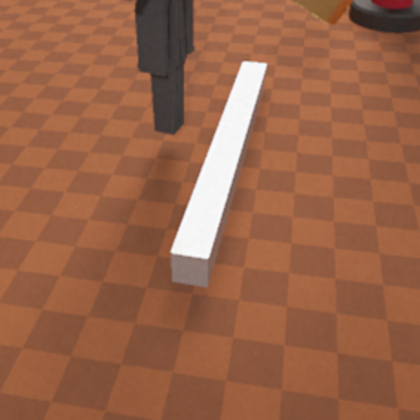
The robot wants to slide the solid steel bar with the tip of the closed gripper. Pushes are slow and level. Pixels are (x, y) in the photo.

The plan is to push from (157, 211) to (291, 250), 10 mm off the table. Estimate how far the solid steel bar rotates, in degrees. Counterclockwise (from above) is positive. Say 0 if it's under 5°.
26
